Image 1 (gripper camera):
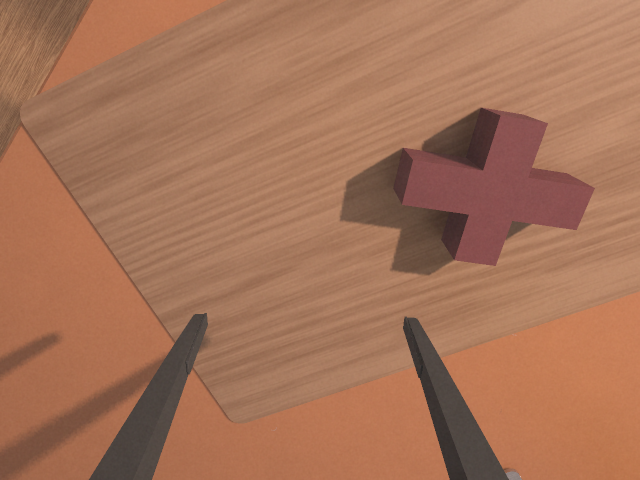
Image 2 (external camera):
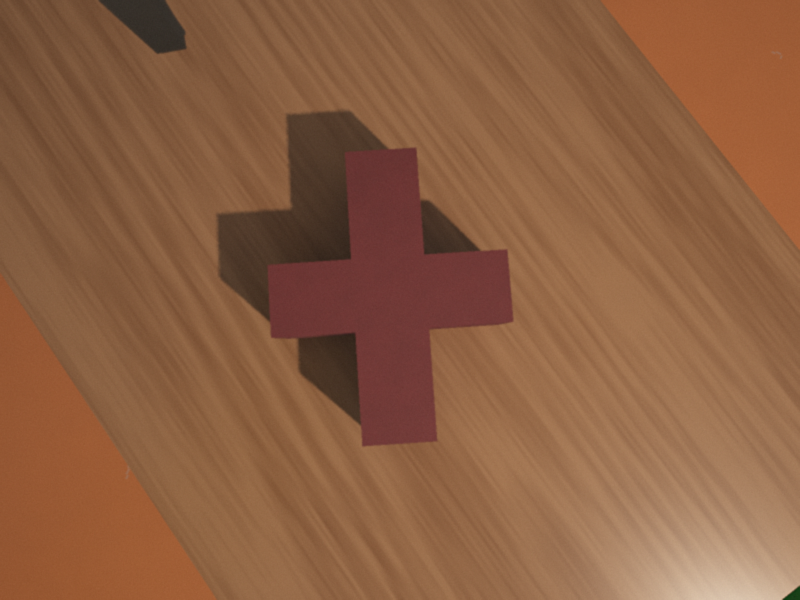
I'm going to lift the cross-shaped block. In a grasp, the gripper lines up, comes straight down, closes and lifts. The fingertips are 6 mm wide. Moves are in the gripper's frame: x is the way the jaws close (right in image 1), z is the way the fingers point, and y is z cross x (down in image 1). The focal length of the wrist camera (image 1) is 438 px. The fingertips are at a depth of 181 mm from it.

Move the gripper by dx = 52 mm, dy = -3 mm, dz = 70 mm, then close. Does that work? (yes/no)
no
